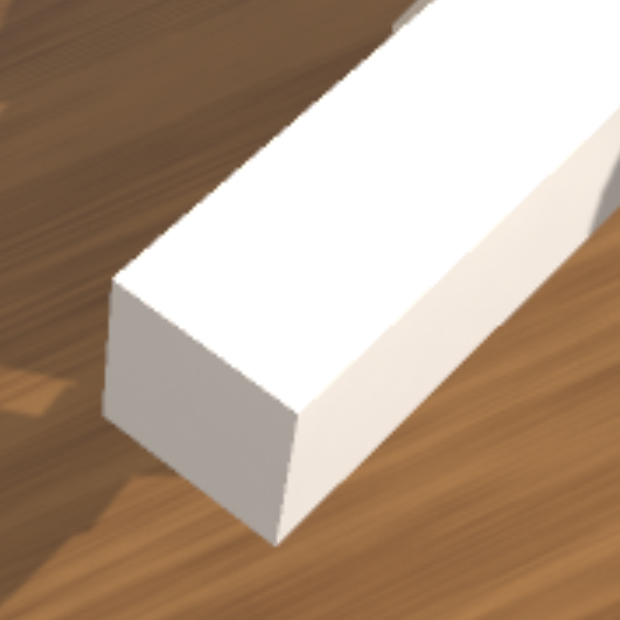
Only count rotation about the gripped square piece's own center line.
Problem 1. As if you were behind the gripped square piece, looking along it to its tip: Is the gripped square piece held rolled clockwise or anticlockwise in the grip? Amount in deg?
Anticlockwise, 17.0 degrees
